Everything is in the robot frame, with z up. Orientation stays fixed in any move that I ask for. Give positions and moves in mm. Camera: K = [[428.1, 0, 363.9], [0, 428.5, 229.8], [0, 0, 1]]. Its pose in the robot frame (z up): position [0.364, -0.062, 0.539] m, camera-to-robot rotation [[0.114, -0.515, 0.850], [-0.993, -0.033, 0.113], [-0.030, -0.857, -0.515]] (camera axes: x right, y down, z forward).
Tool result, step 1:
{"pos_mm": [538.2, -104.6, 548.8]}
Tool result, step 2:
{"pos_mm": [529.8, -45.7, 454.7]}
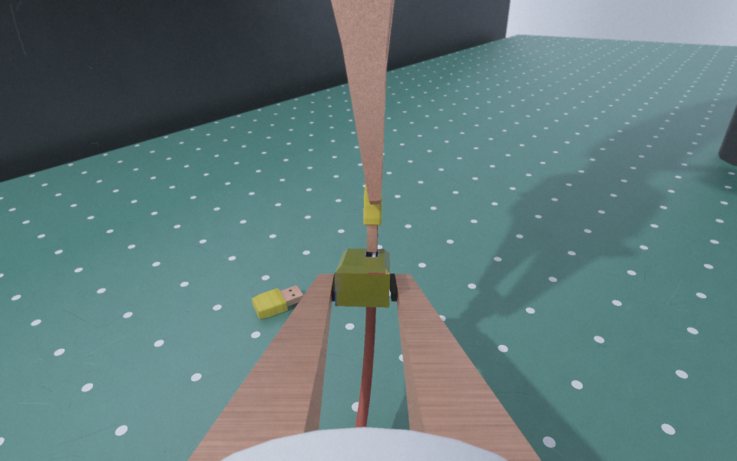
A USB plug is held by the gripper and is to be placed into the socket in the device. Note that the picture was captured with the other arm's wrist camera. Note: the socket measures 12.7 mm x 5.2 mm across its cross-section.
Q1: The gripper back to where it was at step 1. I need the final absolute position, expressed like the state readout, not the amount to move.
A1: [538.2, -104.6, 548.8]
